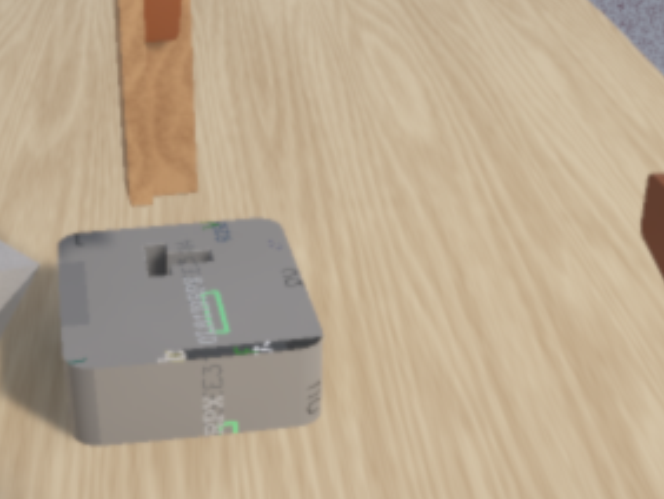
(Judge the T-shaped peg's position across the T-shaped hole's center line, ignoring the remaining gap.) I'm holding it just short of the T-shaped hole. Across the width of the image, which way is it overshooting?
To the left.

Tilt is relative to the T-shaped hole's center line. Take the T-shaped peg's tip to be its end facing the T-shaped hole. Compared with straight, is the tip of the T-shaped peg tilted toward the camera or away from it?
The tip is tilted 5.5° toward the camera.

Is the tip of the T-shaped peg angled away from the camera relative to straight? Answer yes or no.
no

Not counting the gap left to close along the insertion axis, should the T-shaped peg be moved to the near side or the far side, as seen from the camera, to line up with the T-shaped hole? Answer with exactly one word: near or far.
far

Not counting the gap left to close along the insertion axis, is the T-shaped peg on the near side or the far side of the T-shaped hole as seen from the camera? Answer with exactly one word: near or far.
near

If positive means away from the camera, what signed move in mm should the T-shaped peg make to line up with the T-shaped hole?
+12.1 mm
